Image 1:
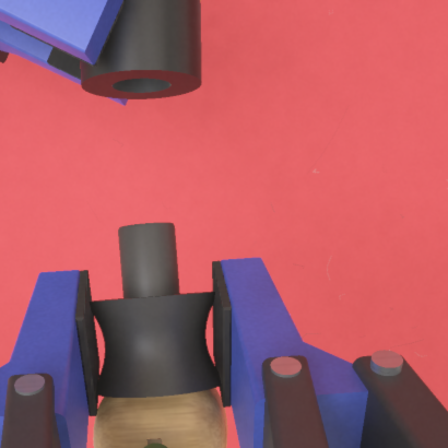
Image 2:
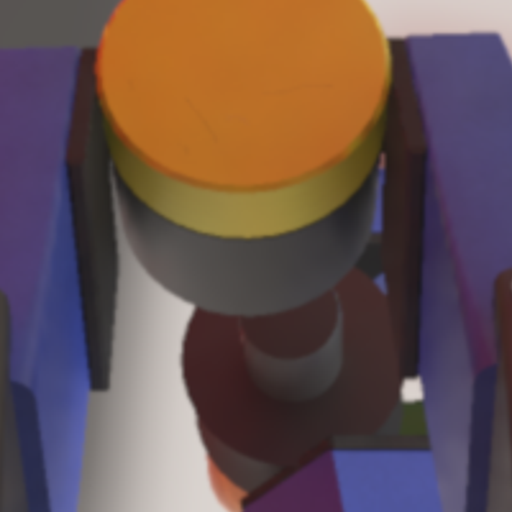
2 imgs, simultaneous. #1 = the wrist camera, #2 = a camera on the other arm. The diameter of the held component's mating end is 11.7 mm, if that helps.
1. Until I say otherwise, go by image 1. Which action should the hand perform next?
Tilt the held component's tail end 3° left and 3° to the far side, pivoting on its tip. Shift the held component 4.2 mm to the far side. Then slide it straight in.
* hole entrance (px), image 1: (141, 85)
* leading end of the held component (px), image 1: (146, 225)
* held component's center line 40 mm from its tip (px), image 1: (161, 420)
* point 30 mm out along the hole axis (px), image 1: (145, 233)
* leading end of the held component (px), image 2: (289, 312)
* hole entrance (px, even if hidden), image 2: (247, 198)
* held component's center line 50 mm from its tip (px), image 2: (302, 440)
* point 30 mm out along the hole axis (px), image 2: (252, 326)
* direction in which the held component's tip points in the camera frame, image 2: [-0.06, -0.44, -0.90]
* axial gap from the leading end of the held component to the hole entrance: 28.5 mm
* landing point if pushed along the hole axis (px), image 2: (290, 189)
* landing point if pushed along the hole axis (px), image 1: (142, 80)
